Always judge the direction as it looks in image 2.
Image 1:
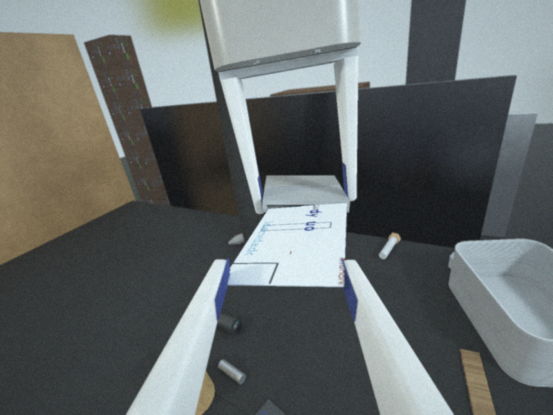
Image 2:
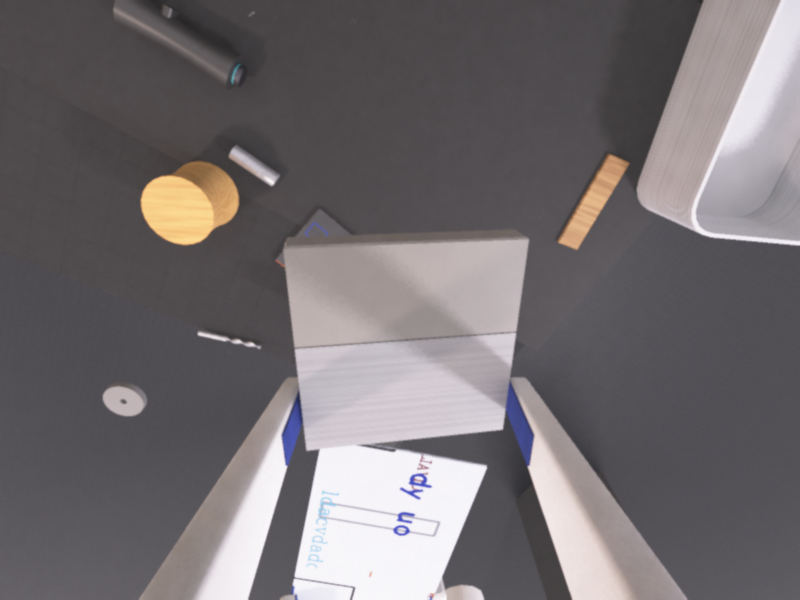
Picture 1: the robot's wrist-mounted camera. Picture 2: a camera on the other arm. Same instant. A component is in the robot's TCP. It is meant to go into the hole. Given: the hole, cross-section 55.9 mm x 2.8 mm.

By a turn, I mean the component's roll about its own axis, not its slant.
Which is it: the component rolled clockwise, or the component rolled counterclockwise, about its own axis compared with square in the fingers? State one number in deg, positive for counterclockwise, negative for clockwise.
-10
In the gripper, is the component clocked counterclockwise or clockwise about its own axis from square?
clockwise
